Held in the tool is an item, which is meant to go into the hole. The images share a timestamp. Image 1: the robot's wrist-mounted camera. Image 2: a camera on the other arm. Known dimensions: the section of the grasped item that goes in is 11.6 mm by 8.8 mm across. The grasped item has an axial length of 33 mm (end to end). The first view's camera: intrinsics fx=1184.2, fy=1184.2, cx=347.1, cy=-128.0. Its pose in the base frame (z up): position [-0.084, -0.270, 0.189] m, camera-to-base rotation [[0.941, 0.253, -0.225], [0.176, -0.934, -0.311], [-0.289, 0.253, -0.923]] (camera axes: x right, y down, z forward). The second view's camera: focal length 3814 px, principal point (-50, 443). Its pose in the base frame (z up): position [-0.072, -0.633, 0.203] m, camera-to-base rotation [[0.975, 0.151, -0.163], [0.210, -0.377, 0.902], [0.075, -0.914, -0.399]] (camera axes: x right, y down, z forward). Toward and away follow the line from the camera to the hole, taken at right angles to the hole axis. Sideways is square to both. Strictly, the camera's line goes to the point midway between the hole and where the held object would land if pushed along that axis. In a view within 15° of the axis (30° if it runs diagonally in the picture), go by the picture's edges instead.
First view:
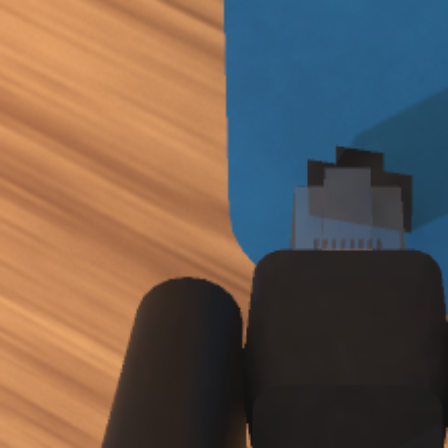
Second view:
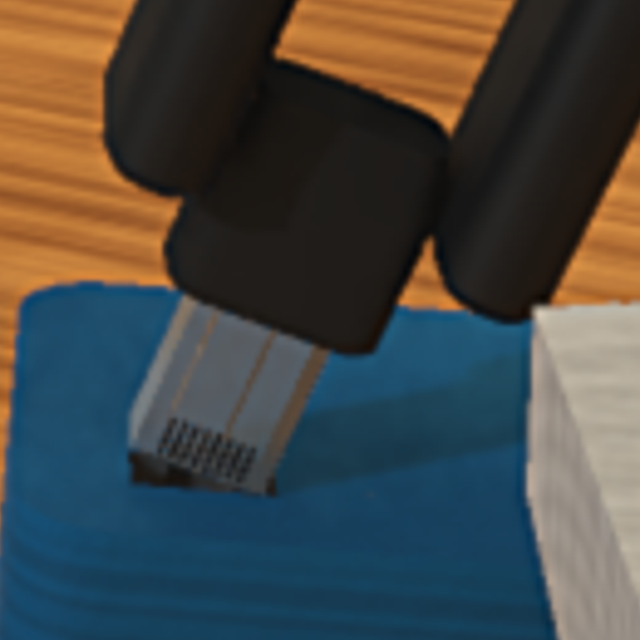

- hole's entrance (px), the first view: (359, 195)
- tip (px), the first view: (347, 210)
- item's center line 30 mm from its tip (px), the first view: (347, 409)
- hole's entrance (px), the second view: (202, 472)
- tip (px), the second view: (195, 456)
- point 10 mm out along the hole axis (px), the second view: (214, 361)
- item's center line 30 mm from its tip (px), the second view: (341, 139)
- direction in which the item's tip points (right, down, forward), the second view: [-0.36, 0.84, 0.41]
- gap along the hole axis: 0.0019 m
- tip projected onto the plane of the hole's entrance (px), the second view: (192, 476)
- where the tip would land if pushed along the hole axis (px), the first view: (352, 202)
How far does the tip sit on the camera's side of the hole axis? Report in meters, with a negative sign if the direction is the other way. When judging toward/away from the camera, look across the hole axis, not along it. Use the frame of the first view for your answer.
-0.0012
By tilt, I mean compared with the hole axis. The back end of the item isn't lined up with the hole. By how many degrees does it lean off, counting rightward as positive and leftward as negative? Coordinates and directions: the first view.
+16.0°
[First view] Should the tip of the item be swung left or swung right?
It should be swung right.
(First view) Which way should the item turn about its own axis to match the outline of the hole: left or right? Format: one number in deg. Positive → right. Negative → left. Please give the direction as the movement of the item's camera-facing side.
0.0
